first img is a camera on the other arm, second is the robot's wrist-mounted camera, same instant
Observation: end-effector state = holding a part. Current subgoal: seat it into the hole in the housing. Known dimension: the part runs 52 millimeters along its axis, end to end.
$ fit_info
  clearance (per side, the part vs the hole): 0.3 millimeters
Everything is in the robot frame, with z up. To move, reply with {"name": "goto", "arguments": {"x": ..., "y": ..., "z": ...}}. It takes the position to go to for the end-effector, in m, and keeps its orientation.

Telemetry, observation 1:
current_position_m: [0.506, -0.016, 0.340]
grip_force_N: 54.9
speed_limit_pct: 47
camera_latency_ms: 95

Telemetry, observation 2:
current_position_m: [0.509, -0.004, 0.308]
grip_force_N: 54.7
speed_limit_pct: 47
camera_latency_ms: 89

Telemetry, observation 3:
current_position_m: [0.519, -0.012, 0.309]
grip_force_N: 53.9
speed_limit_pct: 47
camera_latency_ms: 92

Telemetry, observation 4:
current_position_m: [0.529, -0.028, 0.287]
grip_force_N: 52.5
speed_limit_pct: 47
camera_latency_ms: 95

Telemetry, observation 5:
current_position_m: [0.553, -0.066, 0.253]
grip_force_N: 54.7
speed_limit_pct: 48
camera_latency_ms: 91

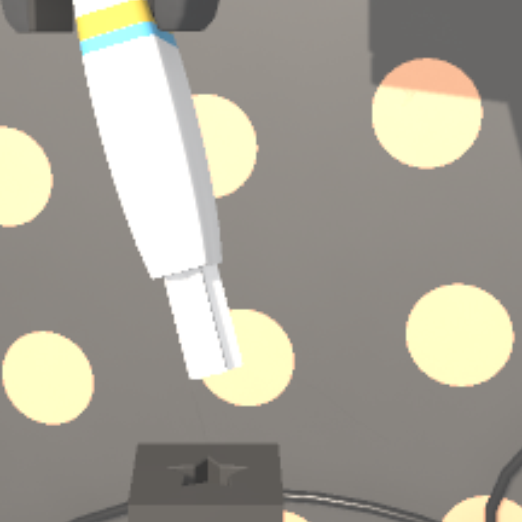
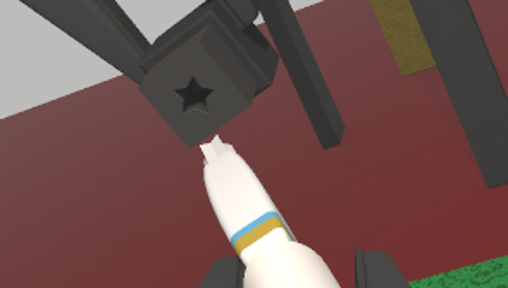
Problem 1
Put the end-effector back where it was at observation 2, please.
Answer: {"name": "goto", "arguments": {"x": 0.509, "y": -0.004, "z": 0.308}}
